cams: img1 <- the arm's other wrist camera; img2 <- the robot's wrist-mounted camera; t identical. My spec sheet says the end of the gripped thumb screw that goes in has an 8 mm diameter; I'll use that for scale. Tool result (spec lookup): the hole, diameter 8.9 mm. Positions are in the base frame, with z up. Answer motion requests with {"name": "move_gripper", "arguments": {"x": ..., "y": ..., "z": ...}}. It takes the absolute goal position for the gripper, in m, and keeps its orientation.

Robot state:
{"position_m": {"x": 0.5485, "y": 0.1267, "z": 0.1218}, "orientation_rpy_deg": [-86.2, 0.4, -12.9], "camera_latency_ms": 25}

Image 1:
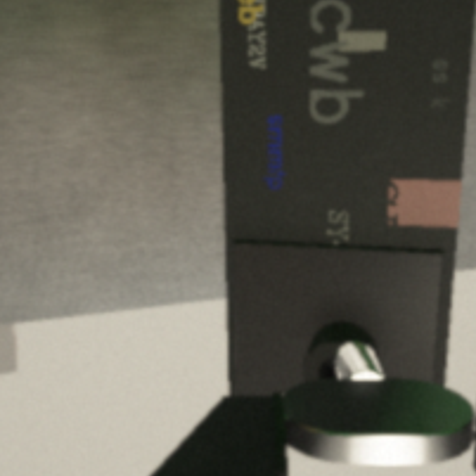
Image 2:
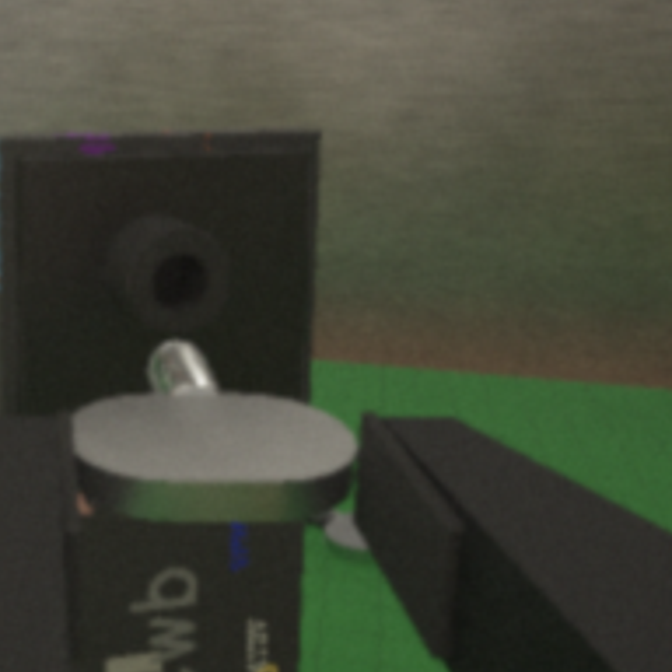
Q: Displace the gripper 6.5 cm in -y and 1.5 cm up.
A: {"name": "move_gripper", "arguments": {"x": 0.5485, "y": 0.0617, "z": 0.1368}}
